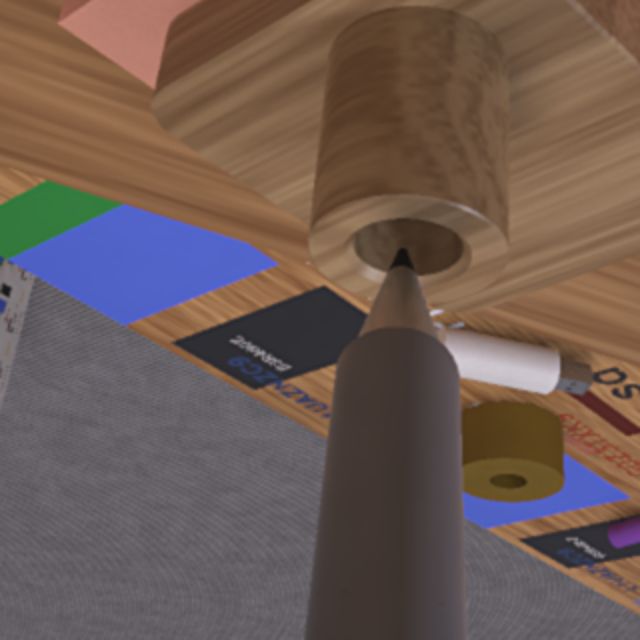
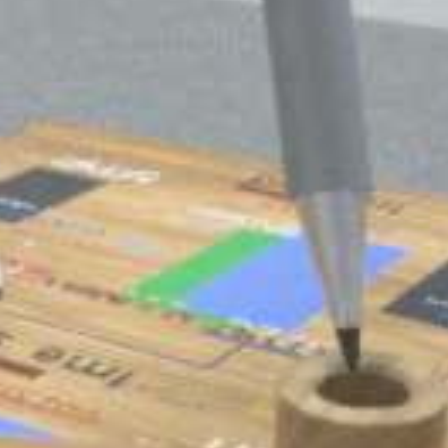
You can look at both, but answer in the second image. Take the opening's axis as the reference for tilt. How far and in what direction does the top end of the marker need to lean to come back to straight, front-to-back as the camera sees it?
25° toward the camera

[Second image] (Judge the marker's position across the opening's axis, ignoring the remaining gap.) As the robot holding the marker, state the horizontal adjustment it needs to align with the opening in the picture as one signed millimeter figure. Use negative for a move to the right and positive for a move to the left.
-1.9 mm

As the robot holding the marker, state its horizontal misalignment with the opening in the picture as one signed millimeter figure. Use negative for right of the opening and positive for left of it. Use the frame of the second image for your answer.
+1.9 mm

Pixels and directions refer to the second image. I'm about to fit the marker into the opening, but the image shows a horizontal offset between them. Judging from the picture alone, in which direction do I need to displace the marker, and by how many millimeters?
Right, 1.9 mm.

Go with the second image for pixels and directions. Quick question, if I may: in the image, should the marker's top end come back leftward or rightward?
It should come back 11° rightward.

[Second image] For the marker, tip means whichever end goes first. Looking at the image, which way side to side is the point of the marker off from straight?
Right

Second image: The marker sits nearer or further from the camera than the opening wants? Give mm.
Further, 2.2 mm.

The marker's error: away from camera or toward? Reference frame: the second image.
Away from the camera.
